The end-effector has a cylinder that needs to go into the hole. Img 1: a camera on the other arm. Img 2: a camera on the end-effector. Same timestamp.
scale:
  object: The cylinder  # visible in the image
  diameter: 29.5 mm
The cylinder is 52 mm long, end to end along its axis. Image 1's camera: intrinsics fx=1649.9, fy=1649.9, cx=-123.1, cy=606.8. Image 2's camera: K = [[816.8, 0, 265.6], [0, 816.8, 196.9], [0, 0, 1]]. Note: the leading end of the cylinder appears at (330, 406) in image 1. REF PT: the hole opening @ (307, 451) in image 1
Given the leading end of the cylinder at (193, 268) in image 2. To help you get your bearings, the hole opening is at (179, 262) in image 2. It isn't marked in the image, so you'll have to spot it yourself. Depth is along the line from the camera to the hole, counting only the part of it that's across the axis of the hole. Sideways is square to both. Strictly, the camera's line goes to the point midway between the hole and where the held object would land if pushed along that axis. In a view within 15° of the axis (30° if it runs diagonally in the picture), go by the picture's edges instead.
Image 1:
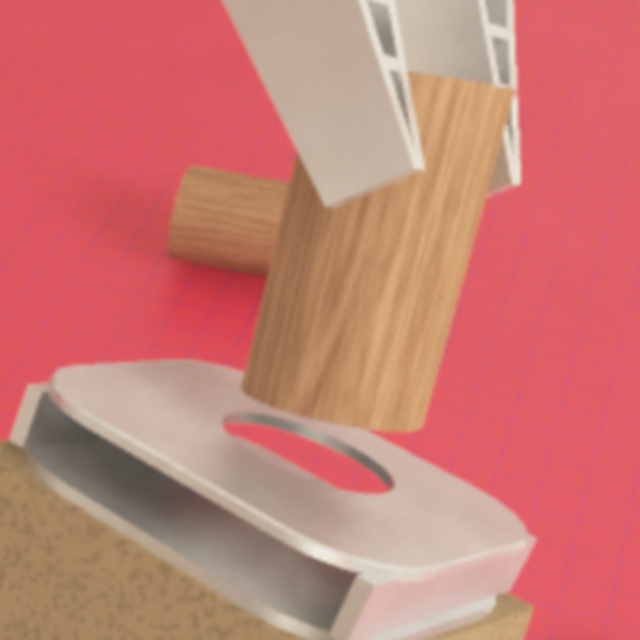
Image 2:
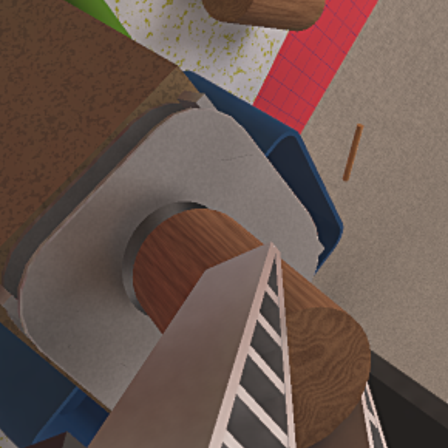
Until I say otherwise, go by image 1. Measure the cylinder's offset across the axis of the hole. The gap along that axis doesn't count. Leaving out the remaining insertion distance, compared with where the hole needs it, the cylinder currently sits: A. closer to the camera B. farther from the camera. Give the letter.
B
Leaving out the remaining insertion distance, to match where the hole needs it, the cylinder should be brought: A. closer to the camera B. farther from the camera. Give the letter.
A
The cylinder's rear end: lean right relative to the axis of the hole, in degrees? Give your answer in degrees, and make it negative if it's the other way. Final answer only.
-9
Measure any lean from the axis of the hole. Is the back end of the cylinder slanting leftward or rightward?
It slants leftward.
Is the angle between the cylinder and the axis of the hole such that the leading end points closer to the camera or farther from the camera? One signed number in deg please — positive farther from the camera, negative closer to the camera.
-4
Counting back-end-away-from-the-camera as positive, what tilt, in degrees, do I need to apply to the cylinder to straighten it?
-4 degrees
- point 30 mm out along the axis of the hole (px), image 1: (382, 280)
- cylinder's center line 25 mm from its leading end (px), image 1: (370, 253)
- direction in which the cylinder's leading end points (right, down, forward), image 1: [-0.16, 0.93, 0.34]
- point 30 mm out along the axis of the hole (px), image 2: (246, 297)
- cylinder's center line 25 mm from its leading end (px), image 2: (238, 315)
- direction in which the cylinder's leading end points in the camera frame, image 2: [-0.45, -0.32, 0.84]
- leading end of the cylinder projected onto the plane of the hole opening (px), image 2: (176, 259)
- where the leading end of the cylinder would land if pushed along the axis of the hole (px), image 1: (310, 451)
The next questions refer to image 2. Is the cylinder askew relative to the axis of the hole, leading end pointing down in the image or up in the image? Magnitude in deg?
10° up
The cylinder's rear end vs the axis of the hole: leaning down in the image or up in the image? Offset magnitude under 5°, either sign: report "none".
down
